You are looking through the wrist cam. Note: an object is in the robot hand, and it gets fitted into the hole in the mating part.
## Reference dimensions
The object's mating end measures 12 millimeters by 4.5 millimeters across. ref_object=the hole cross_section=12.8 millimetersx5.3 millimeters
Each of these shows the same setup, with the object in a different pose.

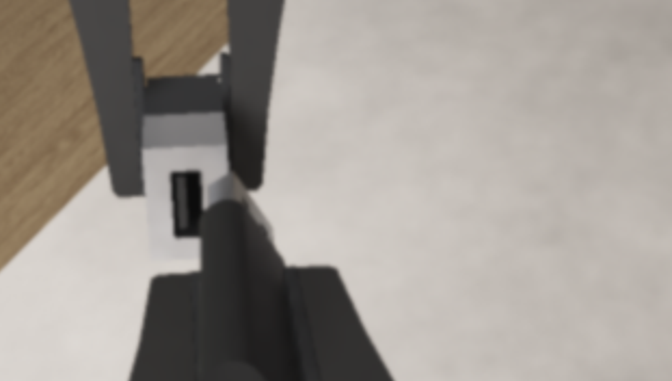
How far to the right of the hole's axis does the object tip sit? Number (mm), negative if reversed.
+8.6
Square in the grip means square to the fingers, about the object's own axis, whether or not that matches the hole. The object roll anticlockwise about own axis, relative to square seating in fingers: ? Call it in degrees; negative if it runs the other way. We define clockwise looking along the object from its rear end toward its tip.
+31
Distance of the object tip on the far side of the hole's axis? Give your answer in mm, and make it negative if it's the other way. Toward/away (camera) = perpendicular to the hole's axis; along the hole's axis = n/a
-3.7
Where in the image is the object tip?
[241, 206]

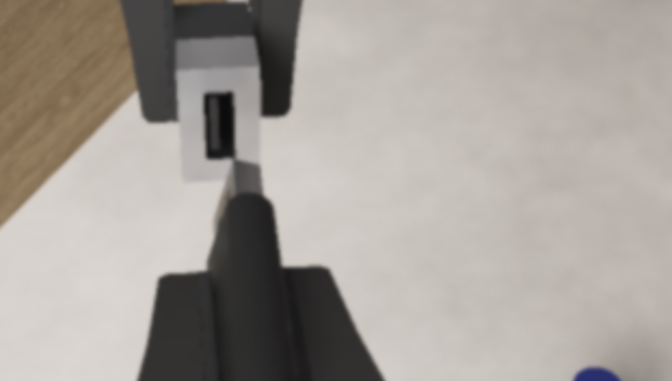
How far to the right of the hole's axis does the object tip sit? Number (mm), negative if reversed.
+1.5
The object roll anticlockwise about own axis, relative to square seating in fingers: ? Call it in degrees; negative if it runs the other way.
-17
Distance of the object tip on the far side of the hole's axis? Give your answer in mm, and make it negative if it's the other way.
+2.9
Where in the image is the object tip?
[236, 192]

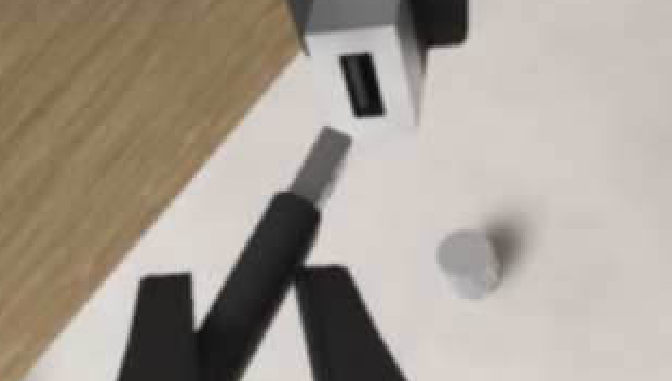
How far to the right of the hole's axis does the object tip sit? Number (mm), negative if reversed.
-2.2
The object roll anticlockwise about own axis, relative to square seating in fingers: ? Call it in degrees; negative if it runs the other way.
+1
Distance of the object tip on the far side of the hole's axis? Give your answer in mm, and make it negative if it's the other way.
-1.2
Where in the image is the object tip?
[335, 147]

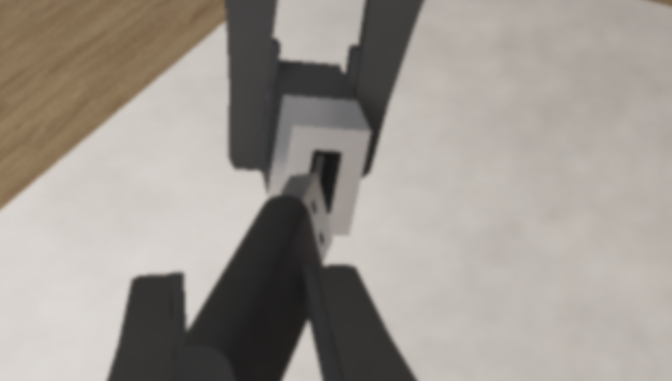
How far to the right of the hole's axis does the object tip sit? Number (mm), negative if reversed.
-2.9
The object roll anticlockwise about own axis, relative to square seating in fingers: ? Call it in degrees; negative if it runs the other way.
+13
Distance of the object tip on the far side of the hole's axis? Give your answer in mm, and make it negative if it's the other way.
-8.4
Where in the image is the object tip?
[311, 208]

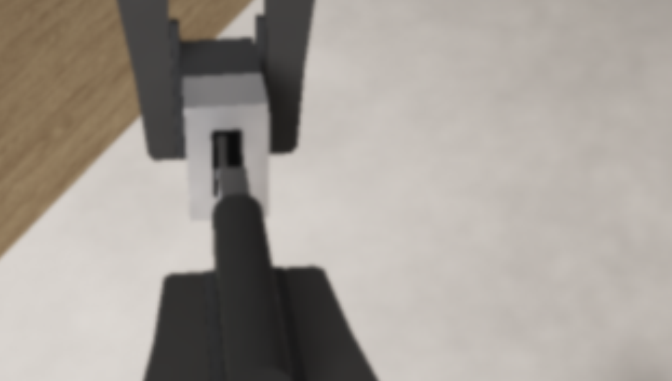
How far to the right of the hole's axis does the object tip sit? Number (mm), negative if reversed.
0.0
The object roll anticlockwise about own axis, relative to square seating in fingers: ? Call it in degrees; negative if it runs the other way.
0
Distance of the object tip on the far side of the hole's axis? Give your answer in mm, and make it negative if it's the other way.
0.0
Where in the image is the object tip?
[232, 201]

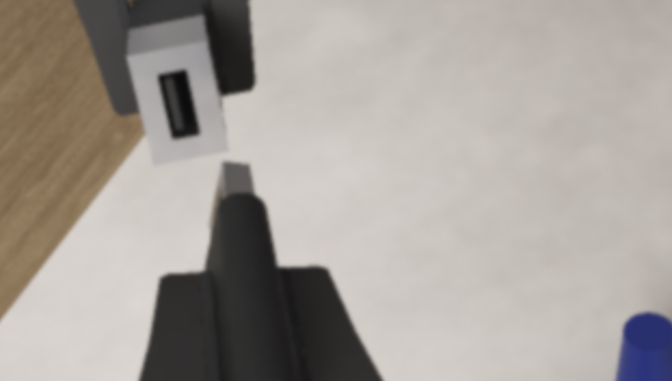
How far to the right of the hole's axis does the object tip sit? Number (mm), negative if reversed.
+6.8
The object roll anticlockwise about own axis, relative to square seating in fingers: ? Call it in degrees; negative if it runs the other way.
-12
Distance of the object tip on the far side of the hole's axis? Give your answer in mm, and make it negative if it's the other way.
+5.4
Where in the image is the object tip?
[229, 194]

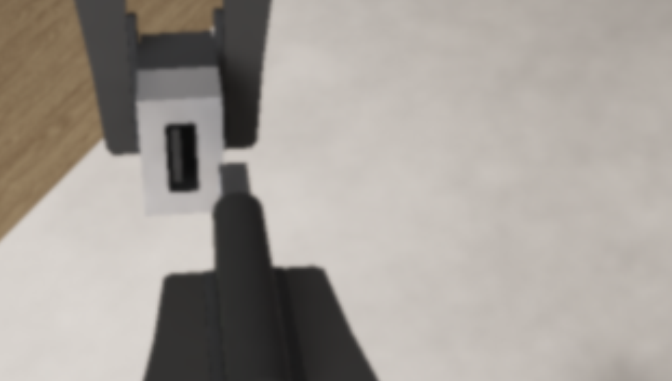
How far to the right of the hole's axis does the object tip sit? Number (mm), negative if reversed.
+7.6
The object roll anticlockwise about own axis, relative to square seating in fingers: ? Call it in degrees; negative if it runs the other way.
0
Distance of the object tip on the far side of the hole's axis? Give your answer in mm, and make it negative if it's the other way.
+1.3
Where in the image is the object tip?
[233, 195]
